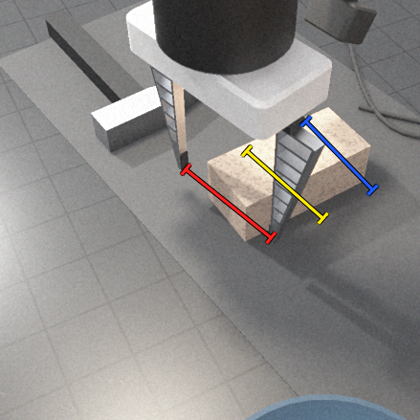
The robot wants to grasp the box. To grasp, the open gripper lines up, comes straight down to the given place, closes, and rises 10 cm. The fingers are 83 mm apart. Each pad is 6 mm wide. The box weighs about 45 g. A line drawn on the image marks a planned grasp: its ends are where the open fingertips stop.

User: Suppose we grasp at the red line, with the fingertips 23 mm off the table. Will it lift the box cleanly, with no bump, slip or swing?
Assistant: No
